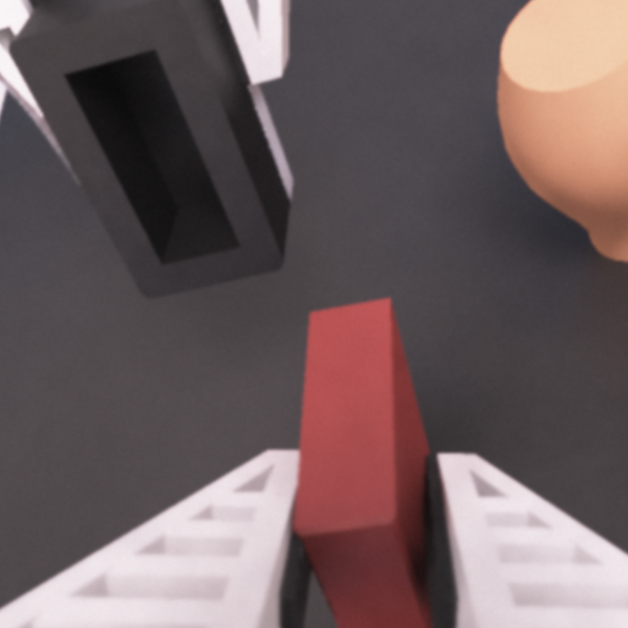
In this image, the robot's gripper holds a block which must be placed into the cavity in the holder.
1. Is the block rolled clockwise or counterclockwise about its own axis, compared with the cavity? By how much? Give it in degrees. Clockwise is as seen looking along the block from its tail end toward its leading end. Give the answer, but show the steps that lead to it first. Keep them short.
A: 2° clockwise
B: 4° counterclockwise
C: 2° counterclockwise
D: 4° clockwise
Across its leading end, its midline runs from (341, 389) to (407, 378)
Matched to the cavity, that would run from (341, 390) to (407, 377)
So it's rolled about 2° clockwise
Answer: A

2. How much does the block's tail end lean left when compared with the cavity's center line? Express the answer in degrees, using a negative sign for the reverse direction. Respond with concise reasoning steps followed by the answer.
Leading end at (374, 384)
30 mm back along its center line: (374, 569)
If it were straight, that would be at (375, 570)
The difference has a component of 0.6 px left
At about 9.09 px/mm, that's 0.6 / 9.09 = 0.1 mm
Its tail end leans asin(0.1 / 30) = 0° that way
Answer: 0

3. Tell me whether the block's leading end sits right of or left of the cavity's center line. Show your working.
Leading end at (374, 384), cavity at (159, 167)
Gap along the axis ≈ 26.5 mm
Pushed straight in, it lands at (373, 267)
Its miss has a component of 226.0 px right
Scale that way ≈ 6.97 px/mm
Offset = 226.0 / 6.97 = 32.4 mm
Answer: Right

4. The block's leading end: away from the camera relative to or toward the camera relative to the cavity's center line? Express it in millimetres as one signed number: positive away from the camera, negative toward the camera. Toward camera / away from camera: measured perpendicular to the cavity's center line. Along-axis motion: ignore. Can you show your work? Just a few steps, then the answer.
Leading end at (374, 384), cavity at (159, 167)
Gap along the axis ≈ 26.5 mm
Pushed straight in, it lands at (373, 267)
Its miss has a component of 60.3 px away from the camera
Scale that way ≈ 5.99 px/mm
Offset = 60.3 / 5.99 = 10.1 mm
Answer: 10.1

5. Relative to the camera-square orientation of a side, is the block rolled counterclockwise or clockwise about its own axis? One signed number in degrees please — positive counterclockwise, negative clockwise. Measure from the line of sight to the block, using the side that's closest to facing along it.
12

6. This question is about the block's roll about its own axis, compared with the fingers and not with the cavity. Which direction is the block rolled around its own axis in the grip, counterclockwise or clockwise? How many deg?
Counterclockwise, 13°
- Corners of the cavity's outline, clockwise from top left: (63, 74), (155, 49), (240, 247), (162, 265)
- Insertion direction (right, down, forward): [-0.01, -0.73, 0.68]
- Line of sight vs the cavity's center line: 31°
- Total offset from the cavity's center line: 33.9 mm
